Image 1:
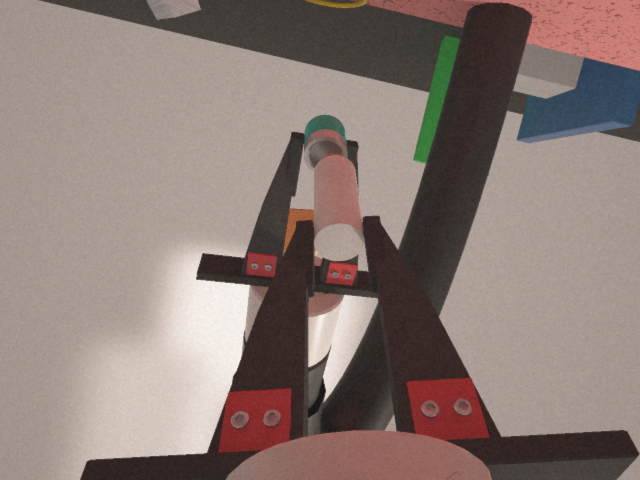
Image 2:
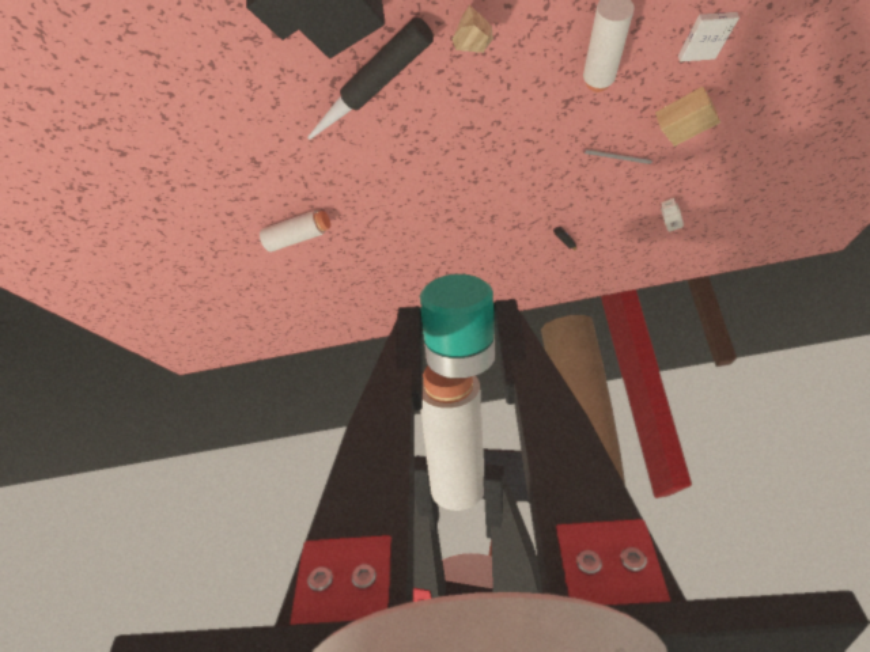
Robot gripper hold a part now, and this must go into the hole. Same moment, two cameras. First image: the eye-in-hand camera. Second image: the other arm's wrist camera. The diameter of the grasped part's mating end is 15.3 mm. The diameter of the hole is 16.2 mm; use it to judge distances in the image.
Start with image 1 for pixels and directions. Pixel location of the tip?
(334, 166)
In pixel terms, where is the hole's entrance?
(325, 156)
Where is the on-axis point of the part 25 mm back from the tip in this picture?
(336, 196)
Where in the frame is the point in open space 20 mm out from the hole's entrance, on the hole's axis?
(326, 179)
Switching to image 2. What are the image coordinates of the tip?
(447, 371)
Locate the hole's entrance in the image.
(460, 355)
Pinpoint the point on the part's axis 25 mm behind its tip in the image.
(452, 428)
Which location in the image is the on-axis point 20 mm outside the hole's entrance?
(464, 402)
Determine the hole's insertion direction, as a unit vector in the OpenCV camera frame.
[-0.07, -0.82, -0.57]
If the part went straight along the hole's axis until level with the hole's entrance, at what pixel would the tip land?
(446, 360)
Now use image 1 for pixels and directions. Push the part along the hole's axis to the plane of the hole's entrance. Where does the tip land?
(333, 161)
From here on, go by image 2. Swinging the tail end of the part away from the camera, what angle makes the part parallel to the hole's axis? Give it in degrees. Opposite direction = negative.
0
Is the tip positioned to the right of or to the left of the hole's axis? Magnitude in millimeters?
left, 4 mm
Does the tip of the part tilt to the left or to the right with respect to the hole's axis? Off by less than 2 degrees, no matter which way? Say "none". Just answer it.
none
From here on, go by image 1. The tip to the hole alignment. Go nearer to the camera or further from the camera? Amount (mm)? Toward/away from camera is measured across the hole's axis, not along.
nearer, 3 mm
